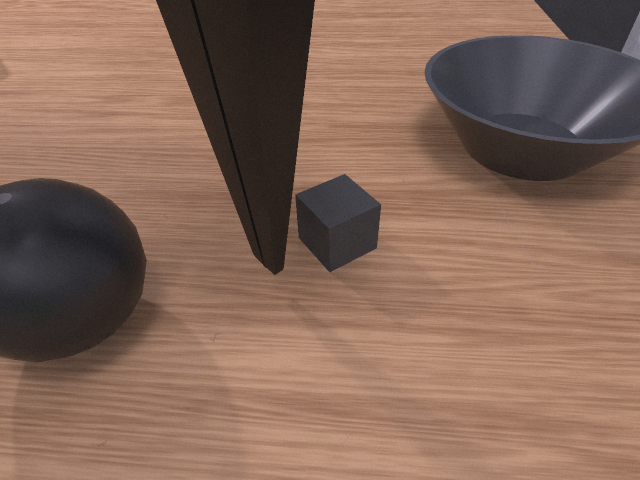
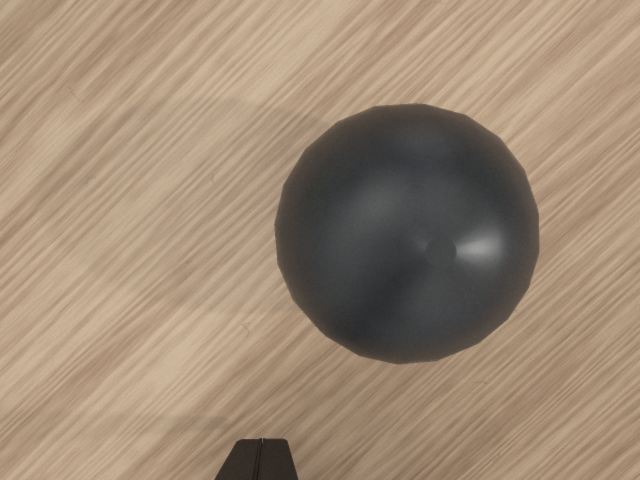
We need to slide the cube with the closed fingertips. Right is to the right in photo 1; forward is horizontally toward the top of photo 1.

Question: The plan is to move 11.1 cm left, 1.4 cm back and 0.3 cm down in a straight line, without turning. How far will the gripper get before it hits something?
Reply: About 4.0 cm
